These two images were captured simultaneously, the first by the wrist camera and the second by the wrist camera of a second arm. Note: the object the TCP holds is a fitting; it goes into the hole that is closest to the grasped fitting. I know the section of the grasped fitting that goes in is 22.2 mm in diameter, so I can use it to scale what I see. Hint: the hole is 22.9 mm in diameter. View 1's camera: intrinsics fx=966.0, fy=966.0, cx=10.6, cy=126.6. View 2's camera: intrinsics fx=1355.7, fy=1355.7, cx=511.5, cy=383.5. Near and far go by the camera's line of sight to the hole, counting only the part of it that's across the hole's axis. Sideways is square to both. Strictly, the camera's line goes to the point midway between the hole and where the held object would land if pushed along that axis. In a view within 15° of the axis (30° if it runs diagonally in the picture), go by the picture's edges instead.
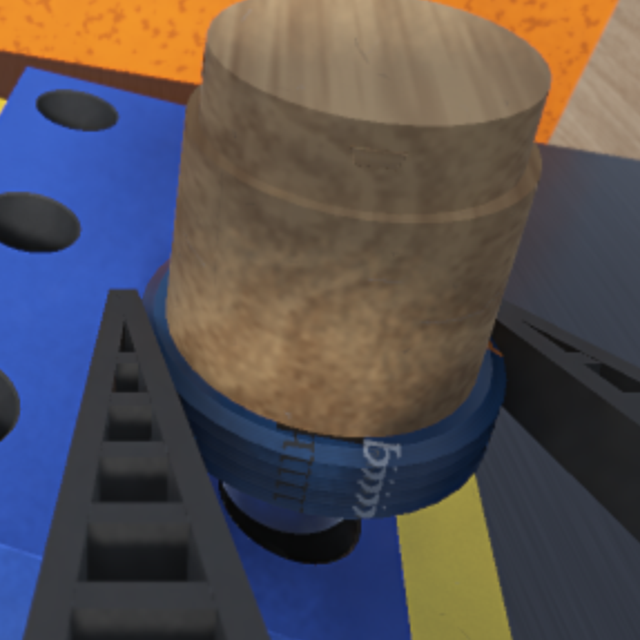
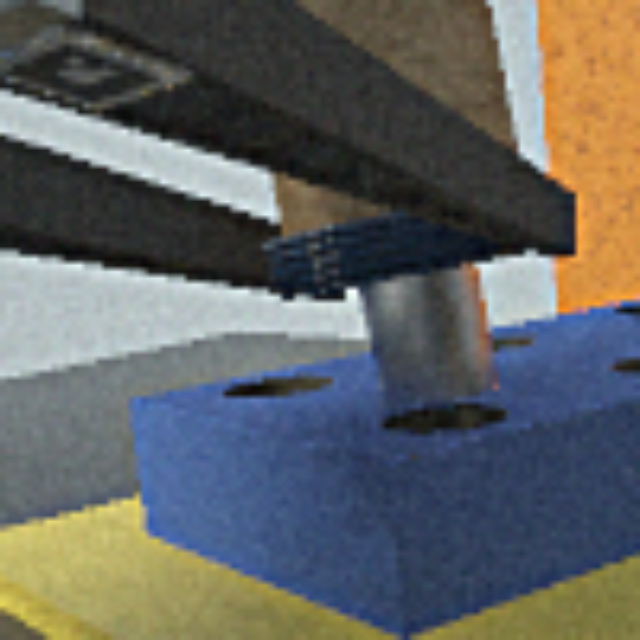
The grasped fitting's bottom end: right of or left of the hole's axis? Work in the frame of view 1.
Left
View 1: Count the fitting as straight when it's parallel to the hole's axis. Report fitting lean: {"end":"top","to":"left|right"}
{"end":"top","to":"left"}
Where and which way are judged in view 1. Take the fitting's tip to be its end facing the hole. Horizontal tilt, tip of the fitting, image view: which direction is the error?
Right
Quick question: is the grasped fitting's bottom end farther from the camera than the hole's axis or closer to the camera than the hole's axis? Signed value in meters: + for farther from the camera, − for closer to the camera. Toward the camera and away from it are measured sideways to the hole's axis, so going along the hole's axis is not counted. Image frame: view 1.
0.0005
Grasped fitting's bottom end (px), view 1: [285, 480]
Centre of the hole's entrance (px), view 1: [289, 500]
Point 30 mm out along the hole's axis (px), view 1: [346, 369]
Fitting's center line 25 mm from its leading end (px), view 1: [307, 368]
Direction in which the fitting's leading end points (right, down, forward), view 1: [0.00, 0.87, 0.49]
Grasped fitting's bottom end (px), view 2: [442, 398]
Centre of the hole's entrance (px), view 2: [445, 418]
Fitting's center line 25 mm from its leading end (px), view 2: [415, 265]
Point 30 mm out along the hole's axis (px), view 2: [431, 255]
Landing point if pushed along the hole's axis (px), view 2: [443, 416]
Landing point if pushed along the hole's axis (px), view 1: [279, 493]
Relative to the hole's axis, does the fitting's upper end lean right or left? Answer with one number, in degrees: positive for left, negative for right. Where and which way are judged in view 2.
6
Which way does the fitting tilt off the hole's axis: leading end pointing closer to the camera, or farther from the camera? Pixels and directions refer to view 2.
Closer
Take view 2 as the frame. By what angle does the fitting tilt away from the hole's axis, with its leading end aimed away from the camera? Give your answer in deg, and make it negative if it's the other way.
-6
